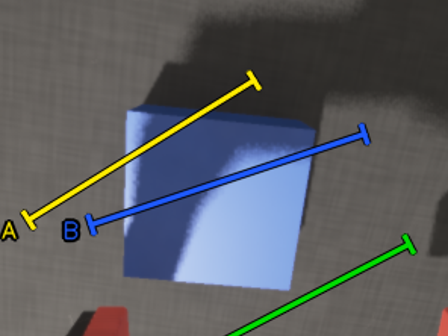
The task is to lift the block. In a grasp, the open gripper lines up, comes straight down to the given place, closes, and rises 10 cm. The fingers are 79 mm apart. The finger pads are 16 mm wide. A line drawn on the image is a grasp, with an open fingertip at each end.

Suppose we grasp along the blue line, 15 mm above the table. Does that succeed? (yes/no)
yes
